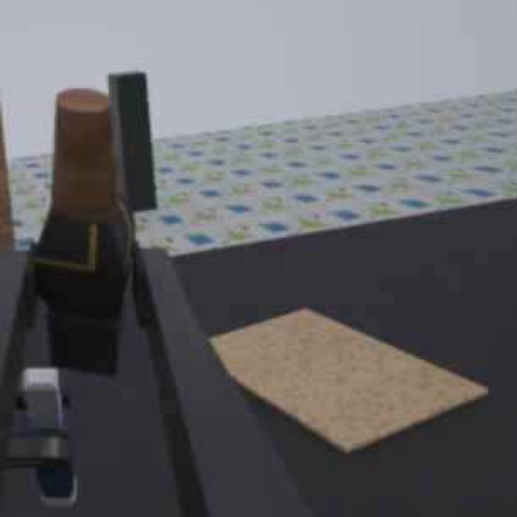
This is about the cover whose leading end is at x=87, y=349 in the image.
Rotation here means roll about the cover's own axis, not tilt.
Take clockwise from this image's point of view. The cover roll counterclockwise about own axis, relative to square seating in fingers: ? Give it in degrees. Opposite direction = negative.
-13

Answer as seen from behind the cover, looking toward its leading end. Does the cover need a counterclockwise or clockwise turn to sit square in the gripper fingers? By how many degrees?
13° counterclockwise

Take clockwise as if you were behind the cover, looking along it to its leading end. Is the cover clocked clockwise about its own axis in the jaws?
yes
